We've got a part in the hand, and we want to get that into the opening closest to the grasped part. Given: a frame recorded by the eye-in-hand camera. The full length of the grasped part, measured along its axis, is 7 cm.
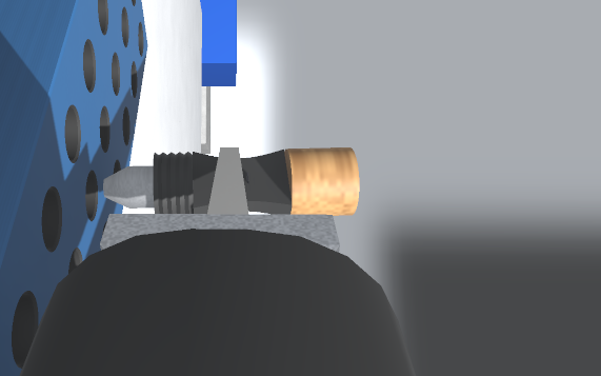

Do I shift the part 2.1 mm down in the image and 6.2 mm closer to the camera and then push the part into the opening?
No. Swing the part's rear end 3° closer to the camera, pivoting on its tip. Then make that move, and slide it straight in.
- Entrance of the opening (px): (92, 195)
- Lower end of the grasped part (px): (104, 188)
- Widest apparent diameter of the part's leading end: 18 px
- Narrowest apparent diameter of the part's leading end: 3 px
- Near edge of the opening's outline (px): (86, 195)
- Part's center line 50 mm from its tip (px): (281, 183)
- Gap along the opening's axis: 2.1 mm
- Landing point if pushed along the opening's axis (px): (97, 188)
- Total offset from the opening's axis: 6.5 mm
